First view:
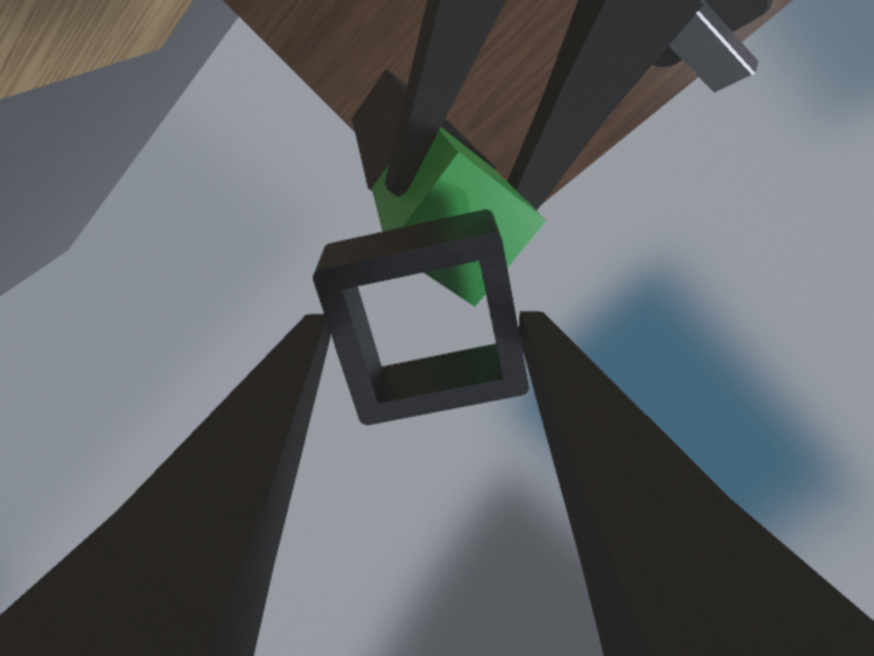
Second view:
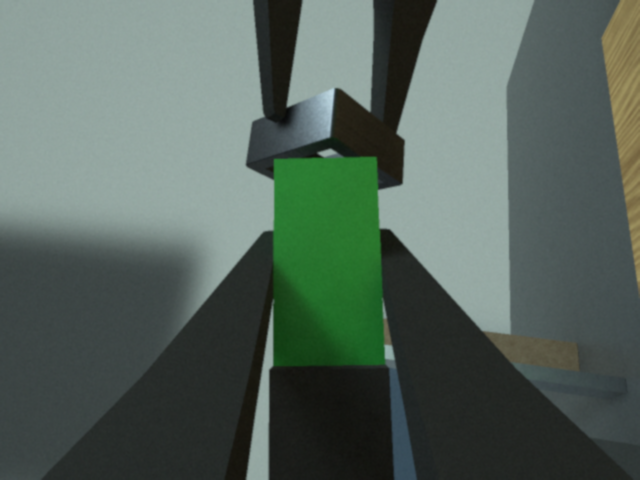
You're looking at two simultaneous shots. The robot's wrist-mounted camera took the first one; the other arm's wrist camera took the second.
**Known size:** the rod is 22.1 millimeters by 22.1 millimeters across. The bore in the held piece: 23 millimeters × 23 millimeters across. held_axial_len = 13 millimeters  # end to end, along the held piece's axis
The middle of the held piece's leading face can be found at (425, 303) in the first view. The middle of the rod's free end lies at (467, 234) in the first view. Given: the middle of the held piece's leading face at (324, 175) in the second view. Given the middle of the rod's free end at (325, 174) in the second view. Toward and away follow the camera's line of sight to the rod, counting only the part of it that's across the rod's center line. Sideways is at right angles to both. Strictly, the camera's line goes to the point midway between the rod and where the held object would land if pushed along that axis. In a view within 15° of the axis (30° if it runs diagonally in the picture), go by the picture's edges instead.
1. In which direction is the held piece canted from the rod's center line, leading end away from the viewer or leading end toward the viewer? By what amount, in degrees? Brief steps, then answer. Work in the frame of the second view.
Leading end at (324, 175)
10 mm back along its center line: (327, 142)
If it were straight, that would be at (324, 141)
The difference has a component of 1.2 px away from the viewer
At about 1.43 px/mm, that's 1.2 / 1.43 = 0.8 mm
Its tail end leans asin(0.8 / 10) = 5° that way, so its leading end points toward the viewer
=> 5° toward
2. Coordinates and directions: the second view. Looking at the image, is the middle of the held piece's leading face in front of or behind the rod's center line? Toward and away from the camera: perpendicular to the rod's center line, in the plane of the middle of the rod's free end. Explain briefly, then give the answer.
The second view: leading end at (324, 175), rod at (325, 174)
The first view: leading end at (425, 303), rod at (467, 234)
Let g be the gap along the axis, d the offset away from the second view's camera, and s the offset to the right in the second view
s ≈ -0.2 mm
In the second view it looks -0.2 mm out along the axis: 0.95 g - 0.32 d = -0.2
In the first view it looks -13.5 mm across the axis (right is positive): -0.93 d - 0.36 s = -13.5
Solving: g = 4.7 mm, d = 14.6 mm
=> Behind
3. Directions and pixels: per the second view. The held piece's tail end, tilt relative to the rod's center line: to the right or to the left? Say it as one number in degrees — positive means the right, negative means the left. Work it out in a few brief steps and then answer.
Leading end at (324, 175)
10 mm back along its center line: (327, 142)
If it were straight, that would be at (324, 141)
The difference has a component of 3.9 px to the right
At about 3.61 px/mm, that's 3.9 / 3.61 = 1.1 mm
Its tail end leans asin(1.1 / 10) = 6° that way, so its leading end points to the left
=> 6
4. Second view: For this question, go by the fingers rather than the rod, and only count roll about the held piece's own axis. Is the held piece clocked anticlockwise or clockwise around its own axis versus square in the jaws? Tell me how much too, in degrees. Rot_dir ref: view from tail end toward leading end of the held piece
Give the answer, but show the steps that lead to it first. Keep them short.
Across its leading end, its midline runs from (283, 185) to (372, 163)
Square in the fingers, that would run from (292, 189) to (363, 158)
So it's rolled about 12° anticlockwise
=> 12° anticlockwise
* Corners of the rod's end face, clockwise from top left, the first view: (458, 152), (546, 220), (474, 307), (386, 248)
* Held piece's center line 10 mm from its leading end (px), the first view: (425, 327)
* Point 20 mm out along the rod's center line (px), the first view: (492, 274)
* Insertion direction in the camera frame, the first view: [-0.16, -0.44, 0.89]
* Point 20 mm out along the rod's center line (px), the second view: (324, 97)
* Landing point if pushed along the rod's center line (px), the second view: (325, 192)
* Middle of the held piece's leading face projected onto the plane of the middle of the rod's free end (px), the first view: (422, 293)
